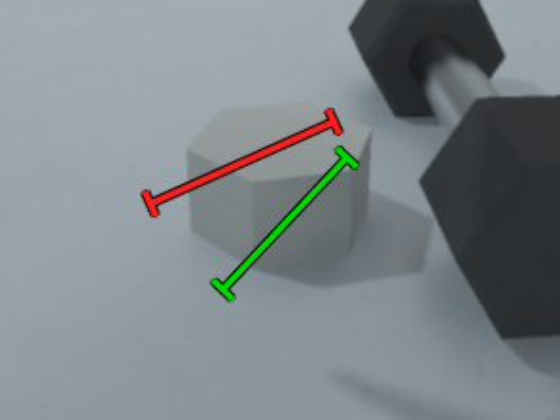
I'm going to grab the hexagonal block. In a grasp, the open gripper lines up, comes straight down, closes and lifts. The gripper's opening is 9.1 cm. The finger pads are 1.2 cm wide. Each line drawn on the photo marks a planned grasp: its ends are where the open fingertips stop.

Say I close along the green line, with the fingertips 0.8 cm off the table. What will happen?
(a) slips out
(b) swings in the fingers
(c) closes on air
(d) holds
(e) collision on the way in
d
